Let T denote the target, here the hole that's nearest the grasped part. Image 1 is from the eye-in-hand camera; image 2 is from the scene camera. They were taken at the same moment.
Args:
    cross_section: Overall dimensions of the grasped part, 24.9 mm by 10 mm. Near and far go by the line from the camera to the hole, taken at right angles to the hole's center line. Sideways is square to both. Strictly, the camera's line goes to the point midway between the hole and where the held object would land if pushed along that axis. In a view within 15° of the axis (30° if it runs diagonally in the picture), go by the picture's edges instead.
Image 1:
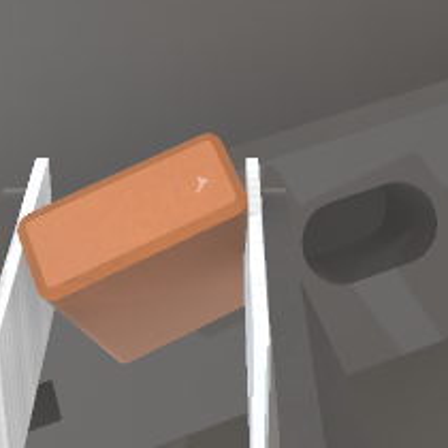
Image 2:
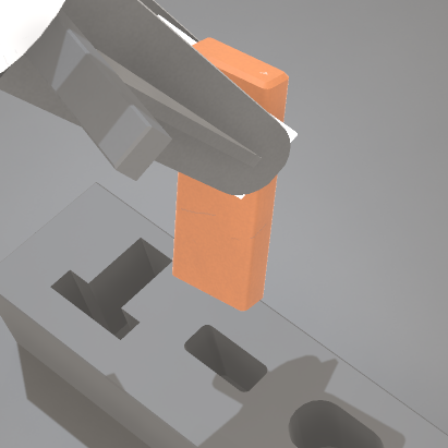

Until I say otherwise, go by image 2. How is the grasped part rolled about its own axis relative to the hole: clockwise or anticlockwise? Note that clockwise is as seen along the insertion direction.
Anticlockwise
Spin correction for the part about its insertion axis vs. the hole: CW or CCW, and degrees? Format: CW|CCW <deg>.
CW 7.0
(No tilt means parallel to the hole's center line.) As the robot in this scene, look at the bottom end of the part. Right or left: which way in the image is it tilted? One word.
left
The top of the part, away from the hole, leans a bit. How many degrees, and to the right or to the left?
16.2° to the right
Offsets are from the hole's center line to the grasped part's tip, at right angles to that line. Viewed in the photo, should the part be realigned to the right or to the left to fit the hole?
Left
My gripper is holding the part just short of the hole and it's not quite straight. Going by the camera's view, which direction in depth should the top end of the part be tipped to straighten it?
Toward the camera
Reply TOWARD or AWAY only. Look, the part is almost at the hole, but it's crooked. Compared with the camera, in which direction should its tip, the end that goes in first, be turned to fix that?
AWAY
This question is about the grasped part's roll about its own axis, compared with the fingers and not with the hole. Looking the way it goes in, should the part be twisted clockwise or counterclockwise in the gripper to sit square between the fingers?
It should be twisted clockwise in the gripper.
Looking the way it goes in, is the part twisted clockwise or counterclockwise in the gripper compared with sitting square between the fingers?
It's twisted counterclockwise in the gripper.
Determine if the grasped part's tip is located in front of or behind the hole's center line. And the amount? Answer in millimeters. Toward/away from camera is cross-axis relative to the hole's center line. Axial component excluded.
Behind, 5.3 mm
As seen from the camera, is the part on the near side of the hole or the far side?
far
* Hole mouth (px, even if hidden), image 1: (178, 298)
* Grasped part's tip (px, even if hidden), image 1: (175, 306)
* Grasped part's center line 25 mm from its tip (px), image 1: (164, 282)
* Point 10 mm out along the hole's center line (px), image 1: (184, 309)
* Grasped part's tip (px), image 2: (217, 288)
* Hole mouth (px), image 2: (225, 357)
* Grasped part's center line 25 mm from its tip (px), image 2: (223, 213)
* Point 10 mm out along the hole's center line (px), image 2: (220, 341)
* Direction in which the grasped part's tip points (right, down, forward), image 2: [-0.22, 0.76, 0.61]
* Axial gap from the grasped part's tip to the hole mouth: 29.3 mm
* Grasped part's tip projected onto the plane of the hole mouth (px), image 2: (232, 339)
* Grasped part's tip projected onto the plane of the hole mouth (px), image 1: (157, 274)
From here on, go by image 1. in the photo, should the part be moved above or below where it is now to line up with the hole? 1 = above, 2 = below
2
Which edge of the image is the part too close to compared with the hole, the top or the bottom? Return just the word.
top
